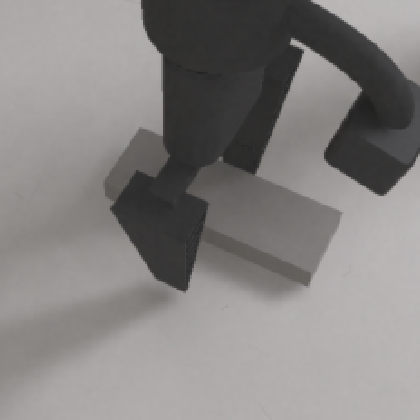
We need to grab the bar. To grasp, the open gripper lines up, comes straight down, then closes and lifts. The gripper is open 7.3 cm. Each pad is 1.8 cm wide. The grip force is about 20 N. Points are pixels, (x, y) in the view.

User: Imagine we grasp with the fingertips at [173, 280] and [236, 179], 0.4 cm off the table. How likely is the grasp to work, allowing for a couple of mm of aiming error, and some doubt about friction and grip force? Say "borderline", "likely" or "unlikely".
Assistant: borderline
